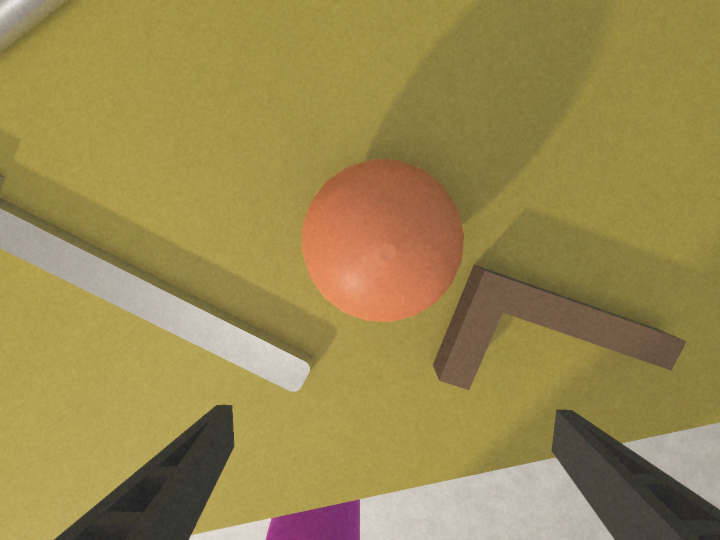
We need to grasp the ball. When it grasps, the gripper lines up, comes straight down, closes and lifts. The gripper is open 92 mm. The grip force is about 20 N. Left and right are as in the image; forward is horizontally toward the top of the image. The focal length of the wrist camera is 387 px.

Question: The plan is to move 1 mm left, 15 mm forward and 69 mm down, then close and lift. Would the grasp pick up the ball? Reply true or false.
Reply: false

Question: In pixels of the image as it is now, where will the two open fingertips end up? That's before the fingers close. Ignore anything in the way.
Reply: [278, 307] and [480, 309]

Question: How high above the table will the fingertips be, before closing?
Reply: 41 mm

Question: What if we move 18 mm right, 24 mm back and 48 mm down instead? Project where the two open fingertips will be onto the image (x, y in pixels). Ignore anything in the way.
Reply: [316, 411] and [534, 415]

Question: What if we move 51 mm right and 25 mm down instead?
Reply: [402, 385] and [666, 389]

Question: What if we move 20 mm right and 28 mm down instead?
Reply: [314, 381] and [572, 384]

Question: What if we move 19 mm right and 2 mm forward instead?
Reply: [298, 420] and [619, 424]
